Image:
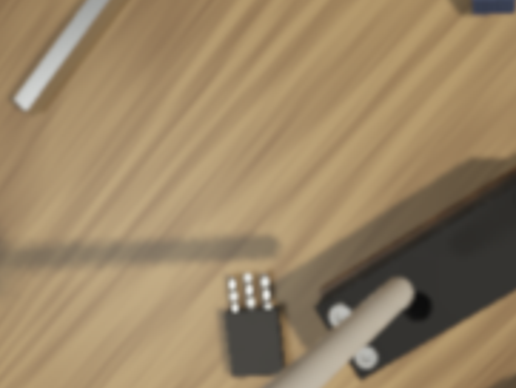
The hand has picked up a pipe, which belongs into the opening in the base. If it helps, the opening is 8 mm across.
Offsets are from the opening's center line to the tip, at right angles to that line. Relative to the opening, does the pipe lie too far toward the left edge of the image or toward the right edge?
It lies too far toward the left edge.
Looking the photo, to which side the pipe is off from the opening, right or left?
Left
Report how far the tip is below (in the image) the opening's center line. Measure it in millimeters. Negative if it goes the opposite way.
-10.8
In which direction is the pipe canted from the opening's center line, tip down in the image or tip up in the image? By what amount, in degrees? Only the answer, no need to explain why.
2° up
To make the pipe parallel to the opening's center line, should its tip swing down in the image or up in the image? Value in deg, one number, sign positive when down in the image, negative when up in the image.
2
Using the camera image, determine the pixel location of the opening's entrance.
[417, 306]
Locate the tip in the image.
[398, 292]
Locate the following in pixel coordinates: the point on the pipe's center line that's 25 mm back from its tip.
[370, 317]
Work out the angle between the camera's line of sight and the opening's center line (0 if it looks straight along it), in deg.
11
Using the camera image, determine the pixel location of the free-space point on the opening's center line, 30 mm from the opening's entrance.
[411, 330]
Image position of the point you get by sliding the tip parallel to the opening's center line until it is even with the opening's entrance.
[407, 266]
